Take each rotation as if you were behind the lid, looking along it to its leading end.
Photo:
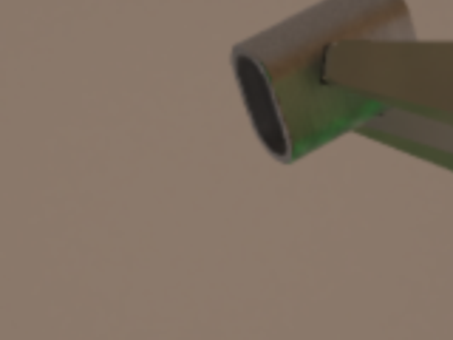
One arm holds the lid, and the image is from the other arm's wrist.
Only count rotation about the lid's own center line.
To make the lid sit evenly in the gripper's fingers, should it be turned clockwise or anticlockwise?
clockwise
